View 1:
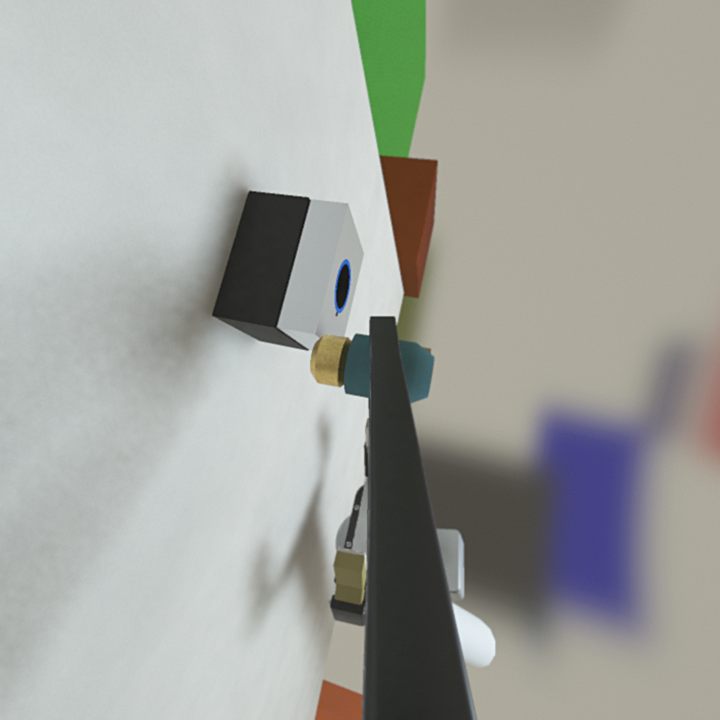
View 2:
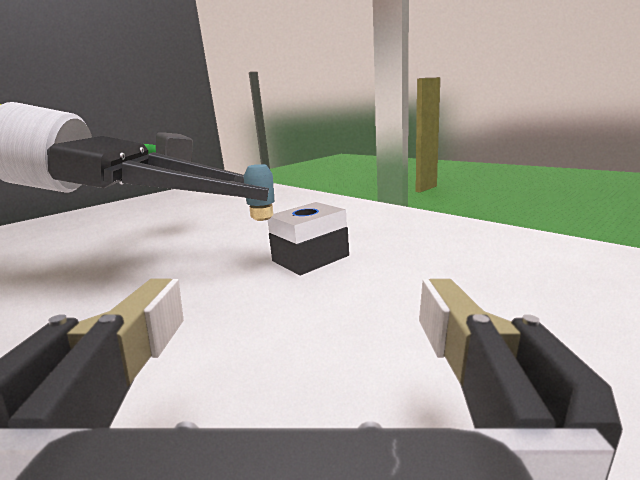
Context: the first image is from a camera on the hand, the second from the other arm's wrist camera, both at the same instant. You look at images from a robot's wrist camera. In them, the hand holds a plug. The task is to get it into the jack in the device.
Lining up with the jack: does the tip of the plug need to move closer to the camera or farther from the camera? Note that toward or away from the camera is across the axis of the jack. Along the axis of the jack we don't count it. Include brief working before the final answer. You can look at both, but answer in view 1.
View 1: leading end at (315, 357), jack at (343, 286)
View 2: leading end at (262, 218), jack at (305, 212)
Let g be the gap along the axis, d the offset away from view 1's camera, and s the offset downward in view 1
s ≈ 29.7 mm
In view 1 it looks -6.3 mm out along the axis: 0.96 g + 0.27 d - 0.03 s = -6.3
In view 2 it looks -36.1 mm across the axis (right is positive): 0.75 d - 0.66 s = -36.1
Solving: g = 0.6 mm, d = -22.0 mm
So: farther
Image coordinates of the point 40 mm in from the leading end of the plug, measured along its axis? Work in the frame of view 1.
(422, 375)
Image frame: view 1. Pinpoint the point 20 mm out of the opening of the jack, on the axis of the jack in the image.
(388, 293)
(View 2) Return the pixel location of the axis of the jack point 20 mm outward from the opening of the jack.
(303, 189)
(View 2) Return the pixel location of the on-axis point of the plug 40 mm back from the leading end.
(257, 169)
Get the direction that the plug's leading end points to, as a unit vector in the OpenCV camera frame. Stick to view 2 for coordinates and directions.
[0.03, 0.93, 0.36]
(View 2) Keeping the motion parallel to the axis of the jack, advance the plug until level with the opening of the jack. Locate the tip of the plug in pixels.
(262, 219)
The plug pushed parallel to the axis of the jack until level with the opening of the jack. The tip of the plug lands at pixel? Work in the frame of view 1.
(314, 357)
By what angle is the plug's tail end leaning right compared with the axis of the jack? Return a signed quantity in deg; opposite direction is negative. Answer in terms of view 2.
+3
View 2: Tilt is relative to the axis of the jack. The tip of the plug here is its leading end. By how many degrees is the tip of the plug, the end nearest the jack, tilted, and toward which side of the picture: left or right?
3° to the left
